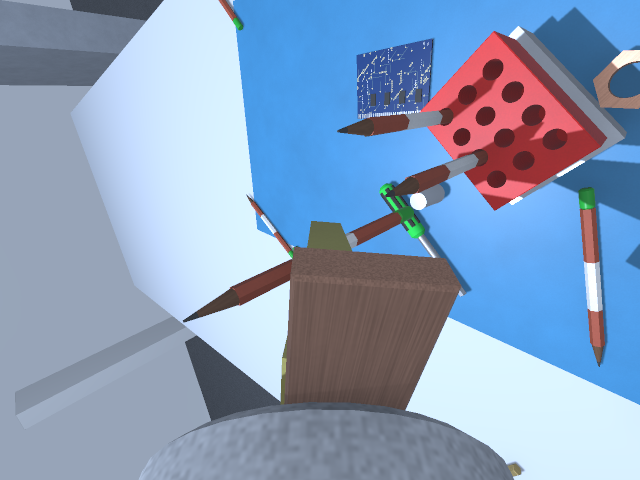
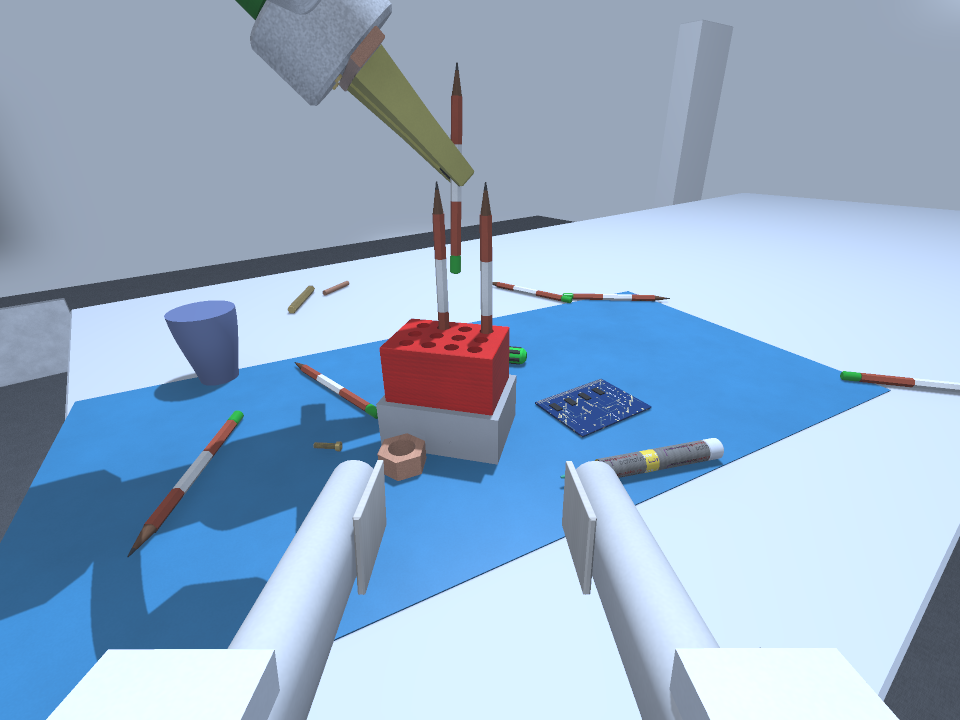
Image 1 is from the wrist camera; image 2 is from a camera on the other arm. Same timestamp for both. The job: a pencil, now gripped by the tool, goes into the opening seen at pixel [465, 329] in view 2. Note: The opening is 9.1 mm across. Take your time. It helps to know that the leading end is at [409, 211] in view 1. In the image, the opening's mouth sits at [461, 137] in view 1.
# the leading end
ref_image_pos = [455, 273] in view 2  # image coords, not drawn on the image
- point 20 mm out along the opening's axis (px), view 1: [445, 141]
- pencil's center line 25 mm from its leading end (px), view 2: [455, 236]
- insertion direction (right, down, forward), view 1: [0.69, -0.32, 0.65]
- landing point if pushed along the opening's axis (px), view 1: [430, 200]
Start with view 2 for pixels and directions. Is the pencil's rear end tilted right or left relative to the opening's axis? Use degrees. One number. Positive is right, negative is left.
3
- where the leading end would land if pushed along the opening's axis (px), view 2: [456, 308]
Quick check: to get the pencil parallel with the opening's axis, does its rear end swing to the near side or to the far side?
near side
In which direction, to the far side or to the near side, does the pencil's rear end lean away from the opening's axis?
far side
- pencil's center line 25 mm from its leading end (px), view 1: [381, 225]
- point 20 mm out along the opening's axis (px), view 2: [464, 299]
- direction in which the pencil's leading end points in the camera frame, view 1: [0.73, -0.33, 0.60]
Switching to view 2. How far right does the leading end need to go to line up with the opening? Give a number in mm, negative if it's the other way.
5
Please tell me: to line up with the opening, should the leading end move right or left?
right
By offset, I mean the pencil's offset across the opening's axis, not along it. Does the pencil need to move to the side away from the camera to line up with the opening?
No
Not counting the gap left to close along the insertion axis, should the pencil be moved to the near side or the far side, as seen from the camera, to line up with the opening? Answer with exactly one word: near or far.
near
